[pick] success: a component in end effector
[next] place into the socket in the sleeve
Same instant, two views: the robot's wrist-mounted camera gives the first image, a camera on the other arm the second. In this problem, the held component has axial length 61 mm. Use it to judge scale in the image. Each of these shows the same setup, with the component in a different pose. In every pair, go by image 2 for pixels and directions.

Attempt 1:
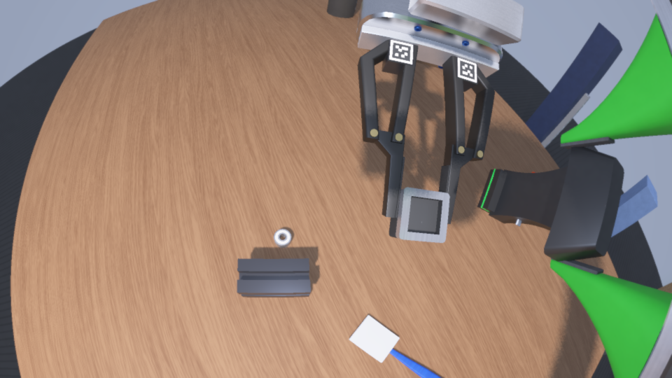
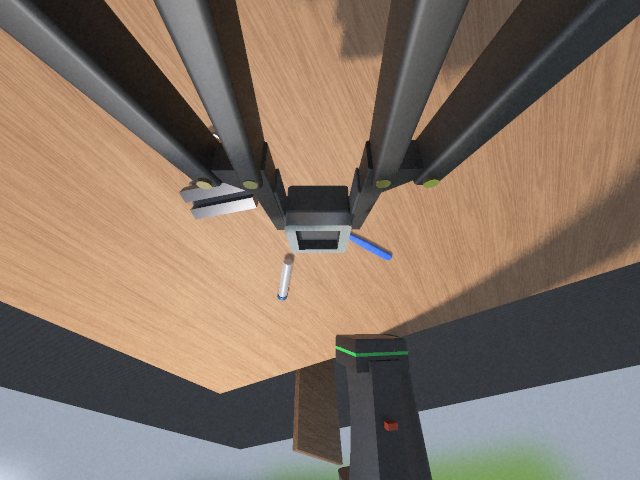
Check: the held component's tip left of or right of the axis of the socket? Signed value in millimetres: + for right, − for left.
19

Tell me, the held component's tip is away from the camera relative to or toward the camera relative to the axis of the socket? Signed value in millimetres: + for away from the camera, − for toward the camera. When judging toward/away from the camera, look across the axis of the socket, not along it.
-8

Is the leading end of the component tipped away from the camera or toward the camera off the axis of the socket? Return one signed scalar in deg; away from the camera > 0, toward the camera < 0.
-8
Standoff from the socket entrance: 43 mm

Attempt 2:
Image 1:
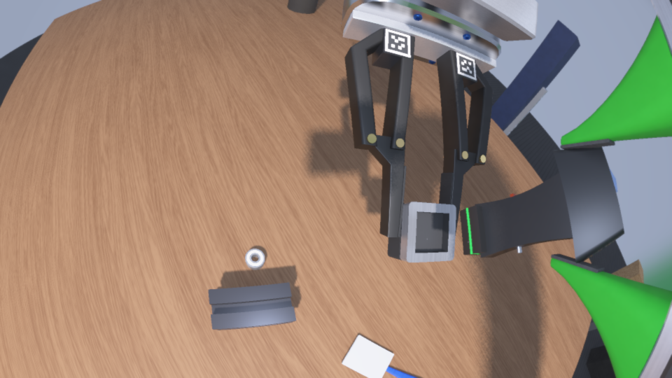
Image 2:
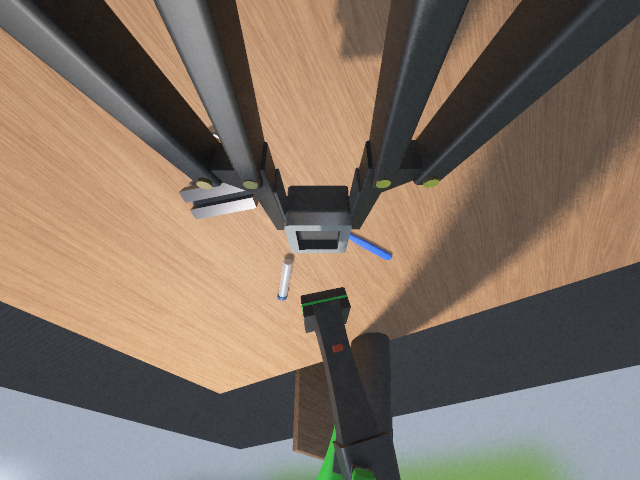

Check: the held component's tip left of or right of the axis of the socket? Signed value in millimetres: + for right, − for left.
2

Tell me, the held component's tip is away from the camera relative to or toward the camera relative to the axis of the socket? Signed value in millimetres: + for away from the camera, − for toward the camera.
0

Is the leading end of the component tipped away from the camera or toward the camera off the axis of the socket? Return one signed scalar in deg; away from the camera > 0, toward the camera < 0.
13
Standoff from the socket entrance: 29 mm

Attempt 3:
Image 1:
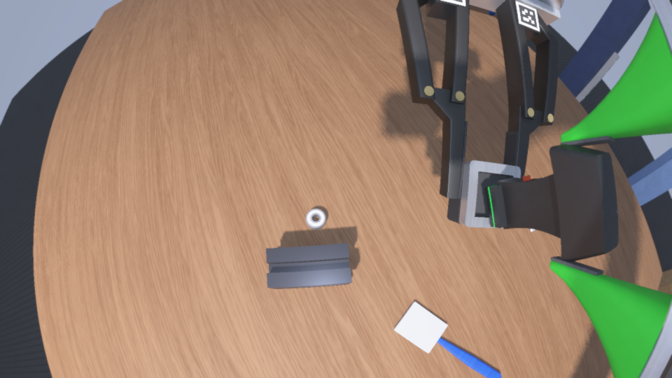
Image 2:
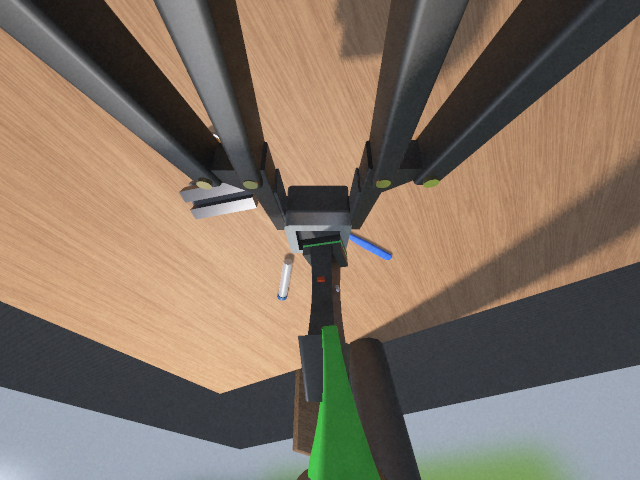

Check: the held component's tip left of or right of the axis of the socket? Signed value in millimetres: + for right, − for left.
4

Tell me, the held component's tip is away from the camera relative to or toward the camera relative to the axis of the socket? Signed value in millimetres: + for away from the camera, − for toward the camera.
3

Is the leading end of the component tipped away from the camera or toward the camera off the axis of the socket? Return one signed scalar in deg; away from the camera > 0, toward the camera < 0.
4
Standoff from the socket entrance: 1 mm

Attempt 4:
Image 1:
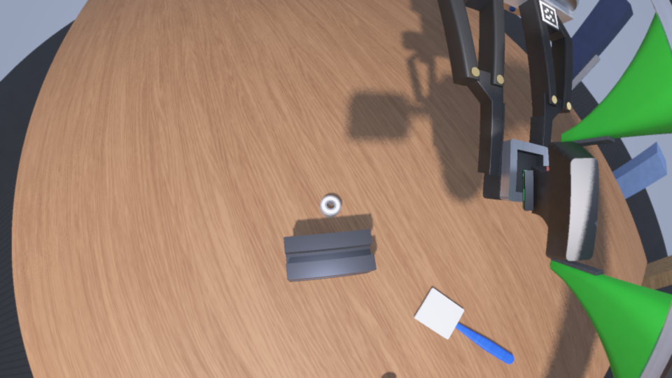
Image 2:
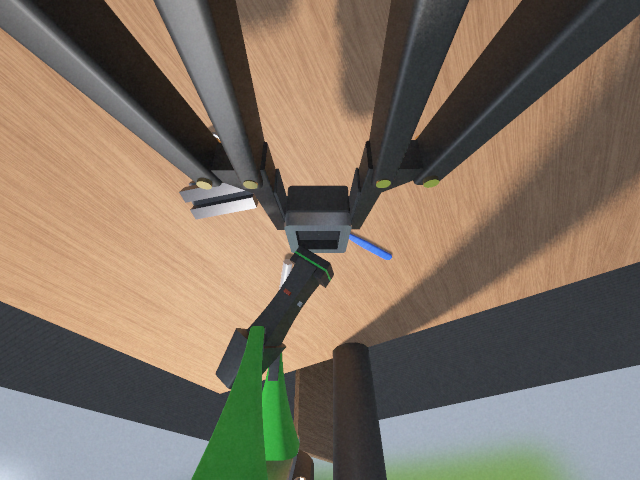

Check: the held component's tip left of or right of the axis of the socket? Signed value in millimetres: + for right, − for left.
0

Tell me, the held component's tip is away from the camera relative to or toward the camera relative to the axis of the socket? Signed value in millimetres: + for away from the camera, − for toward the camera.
8

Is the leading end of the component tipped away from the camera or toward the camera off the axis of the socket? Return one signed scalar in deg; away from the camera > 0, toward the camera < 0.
-9
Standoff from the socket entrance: 7 mm

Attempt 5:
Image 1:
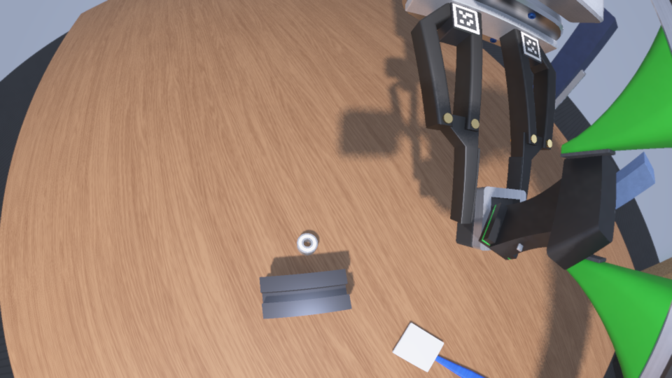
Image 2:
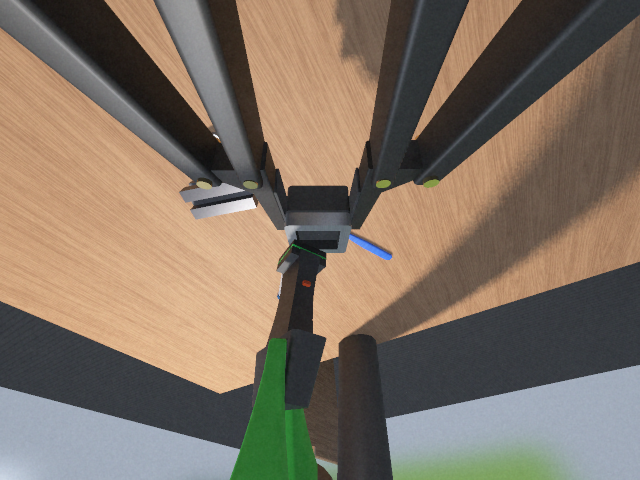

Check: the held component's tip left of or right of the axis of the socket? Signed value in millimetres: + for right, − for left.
-8

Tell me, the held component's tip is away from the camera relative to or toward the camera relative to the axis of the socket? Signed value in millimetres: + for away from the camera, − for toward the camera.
7

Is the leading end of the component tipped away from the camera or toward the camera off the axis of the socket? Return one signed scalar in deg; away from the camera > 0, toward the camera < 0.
15
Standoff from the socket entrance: 4 mm
